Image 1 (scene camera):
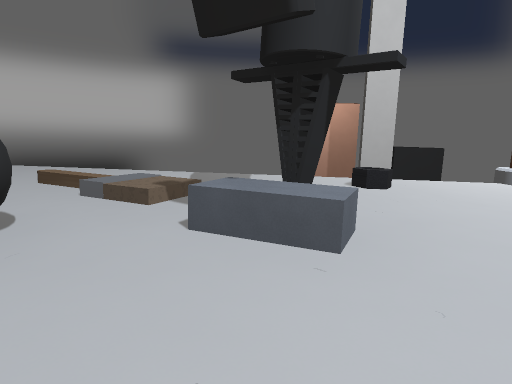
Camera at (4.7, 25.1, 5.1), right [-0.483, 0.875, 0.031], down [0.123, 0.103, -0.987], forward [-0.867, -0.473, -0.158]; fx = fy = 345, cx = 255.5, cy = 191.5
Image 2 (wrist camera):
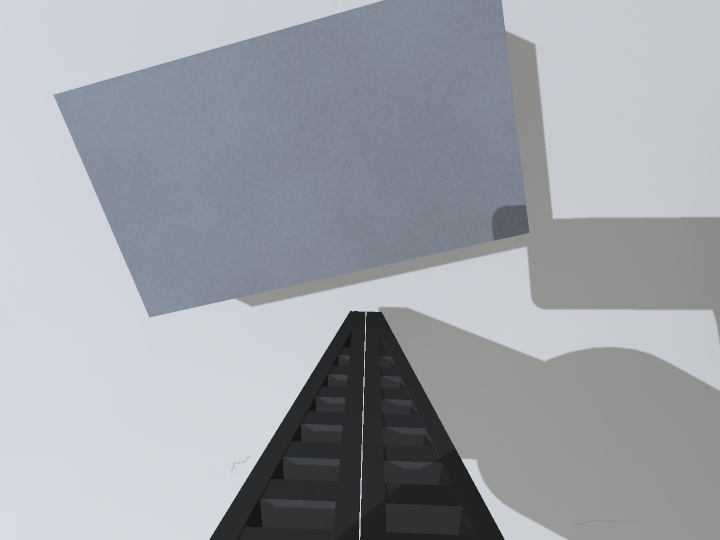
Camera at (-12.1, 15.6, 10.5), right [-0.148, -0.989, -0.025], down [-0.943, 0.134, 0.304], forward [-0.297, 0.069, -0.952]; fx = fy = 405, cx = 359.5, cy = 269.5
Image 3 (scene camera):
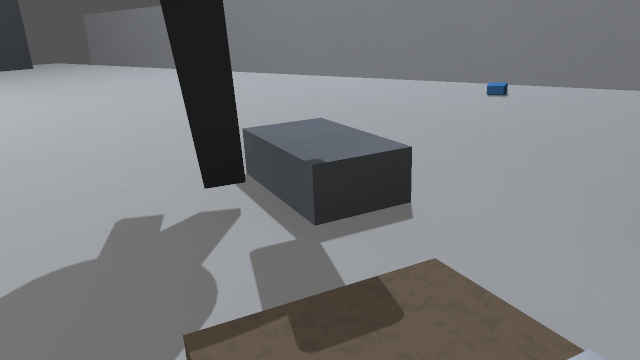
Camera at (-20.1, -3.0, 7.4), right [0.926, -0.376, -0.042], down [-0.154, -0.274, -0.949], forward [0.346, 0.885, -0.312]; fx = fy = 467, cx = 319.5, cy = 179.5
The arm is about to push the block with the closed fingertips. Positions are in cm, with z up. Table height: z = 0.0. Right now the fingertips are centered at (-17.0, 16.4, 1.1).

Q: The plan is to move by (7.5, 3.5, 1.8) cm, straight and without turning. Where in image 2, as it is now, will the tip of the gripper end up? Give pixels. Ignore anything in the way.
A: (94, 18)

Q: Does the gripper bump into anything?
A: Yes.
